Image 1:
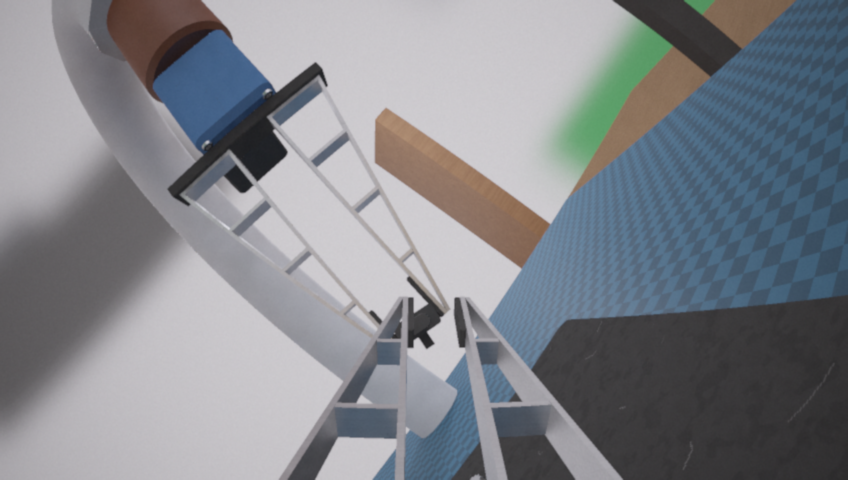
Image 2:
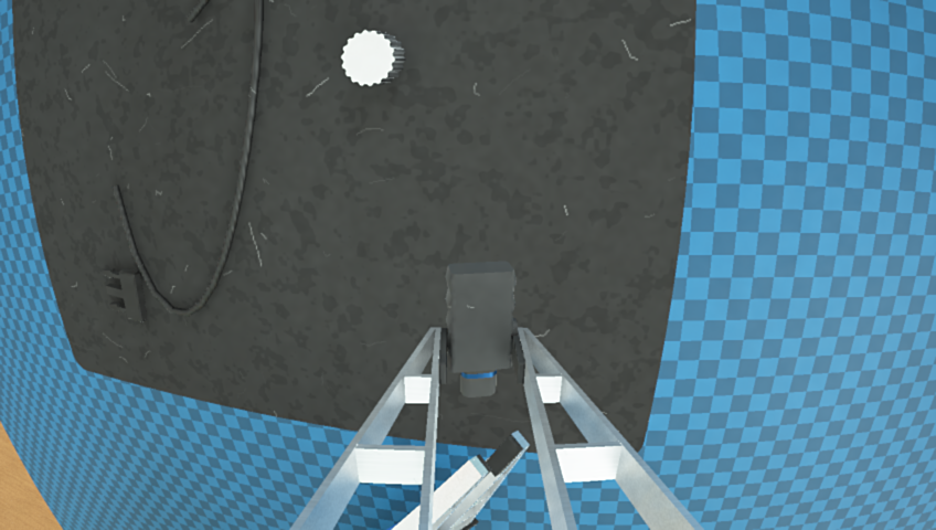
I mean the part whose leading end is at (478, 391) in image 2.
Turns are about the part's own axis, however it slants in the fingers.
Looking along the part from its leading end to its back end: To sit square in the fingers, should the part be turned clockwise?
no

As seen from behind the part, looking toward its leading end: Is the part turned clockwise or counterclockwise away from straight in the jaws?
counterclockwise

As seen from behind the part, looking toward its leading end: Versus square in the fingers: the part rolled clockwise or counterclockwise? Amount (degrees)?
counterclockwise, 9 degrees

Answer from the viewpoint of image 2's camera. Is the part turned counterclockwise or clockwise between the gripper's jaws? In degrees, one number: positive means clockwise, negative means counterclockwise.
-9
